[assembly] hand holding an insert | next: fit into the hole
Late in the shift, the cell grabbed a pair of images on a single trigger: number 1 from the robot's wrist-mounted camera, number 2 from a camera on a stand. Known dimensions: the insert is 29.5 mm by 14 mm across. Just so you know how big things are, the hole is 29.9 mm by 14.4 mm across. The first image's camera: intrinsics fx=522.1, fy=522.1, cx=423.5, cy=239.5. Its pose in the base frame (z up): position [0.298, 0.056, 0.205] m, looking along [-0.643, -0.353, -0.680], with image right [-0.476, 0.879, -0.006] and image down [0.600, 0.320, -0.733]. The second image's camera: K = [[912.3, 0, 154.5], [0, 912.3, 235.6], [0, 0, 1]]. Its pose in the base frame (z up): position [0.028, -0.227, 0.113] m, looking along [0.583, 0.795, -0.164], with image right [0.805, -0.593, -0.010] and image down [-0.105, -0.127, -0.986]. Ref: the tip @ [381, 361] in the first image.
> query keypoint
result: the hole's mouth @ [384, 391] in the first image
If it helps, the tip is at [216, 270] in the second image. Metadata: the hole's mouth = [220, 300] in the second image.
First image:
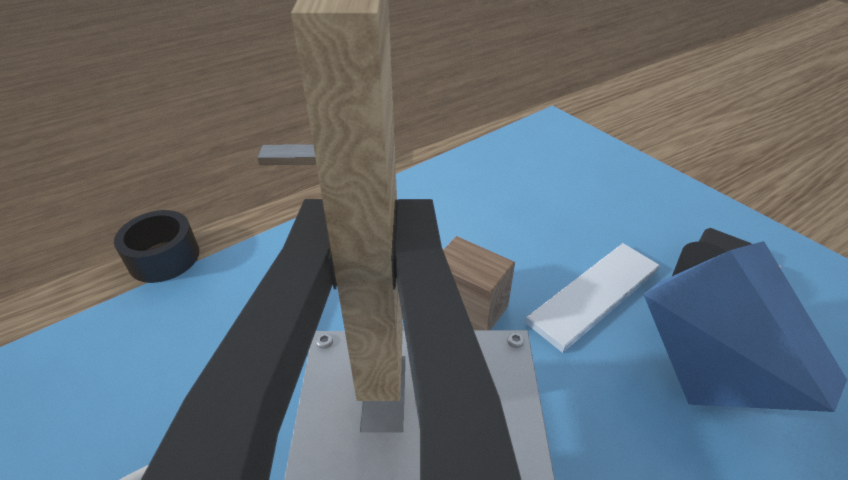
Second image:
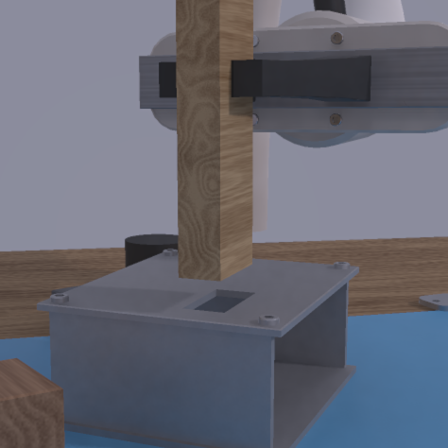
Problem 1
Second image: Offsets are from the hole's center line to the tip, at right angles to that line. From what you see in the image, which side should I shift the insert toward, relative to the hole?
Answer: The right
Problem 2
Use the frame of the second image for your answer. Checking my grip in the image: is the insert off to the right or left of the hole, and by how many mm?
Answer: Left, 1 mm
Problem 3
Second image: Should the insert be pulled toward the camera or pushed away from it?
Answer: pushed
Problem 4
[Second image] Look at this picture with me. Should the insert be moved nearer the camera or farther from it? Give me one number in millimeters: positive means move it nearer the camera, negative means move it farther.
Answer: -5 mm
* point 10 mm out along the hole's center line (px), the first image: [382, 375]
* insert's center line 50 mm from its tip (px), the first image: [371, 258]
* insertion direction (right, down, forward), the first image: [0.01, 0.73, 0.68]
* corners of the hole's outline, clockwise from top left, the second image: [182, 308], [216, 289], [255, 292], [224, 312]
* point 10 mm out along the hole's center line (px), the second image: [220, 270]
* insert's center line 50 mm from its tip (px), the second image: [216, 114]
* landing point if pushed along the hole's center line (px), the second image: [216, 303]
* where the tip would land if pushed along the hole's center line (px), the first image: [383, 379]
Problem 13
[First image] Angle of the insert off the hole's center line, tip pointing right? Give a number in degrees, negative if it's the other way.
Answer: 0
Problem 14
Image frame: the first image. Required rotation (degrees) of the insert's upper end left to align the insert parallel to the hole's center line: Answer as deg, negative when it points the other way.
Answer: 0
